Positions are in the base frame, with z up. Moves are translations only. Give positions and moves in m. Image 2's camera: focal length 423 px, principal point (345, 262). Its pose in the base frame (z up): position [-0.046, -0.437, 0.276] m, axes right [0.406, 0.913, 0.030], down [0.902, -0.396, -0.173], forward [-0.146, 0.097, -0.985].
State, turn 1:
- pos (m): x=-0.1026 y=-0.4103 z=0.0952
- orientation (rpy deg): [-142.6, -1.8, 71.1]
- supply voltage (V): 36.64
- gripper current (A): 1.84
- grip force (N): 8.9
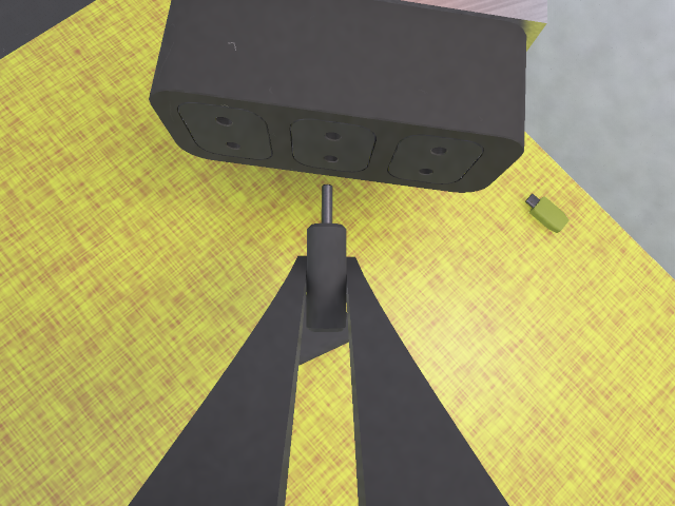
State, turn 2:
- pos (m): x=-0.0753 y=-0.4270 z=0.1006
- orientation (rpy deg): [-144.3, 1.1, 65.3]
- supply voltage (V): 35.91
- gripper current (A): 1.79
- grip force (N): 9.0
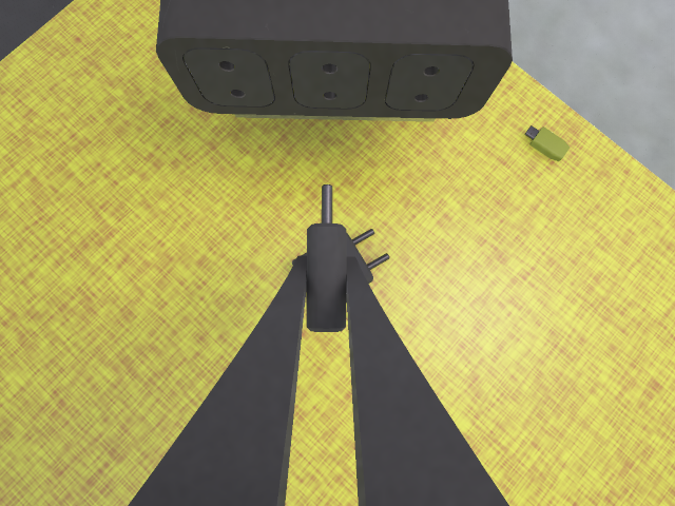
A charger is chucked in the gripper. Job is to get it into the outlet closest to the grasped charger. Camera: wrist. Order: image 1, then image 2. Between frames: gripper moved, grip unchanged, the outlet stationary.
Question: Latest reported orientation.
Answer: [-144.3, 1.1, 65.3]

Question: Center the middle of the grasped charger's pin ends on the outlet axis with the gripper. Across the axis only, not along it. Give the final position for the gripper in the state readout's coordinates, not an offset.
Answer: x=-0.0750 y=-0.4264 z=0.1080

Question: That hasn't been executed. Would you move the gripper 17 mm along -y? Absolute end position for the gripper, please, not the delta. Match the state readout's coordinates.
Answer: x=-0.0753 y=-0.4440 z=0.1006
